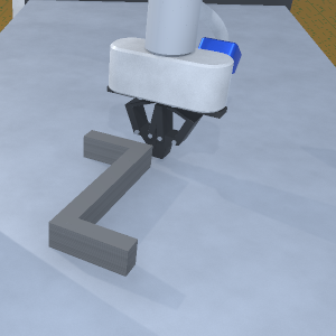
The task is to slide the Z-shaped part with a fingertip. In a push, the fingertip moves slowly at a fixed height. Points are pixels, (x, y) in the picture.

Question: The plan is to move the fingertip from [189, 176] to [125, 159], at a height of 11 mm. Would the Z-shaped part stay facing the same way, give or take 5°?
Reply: No
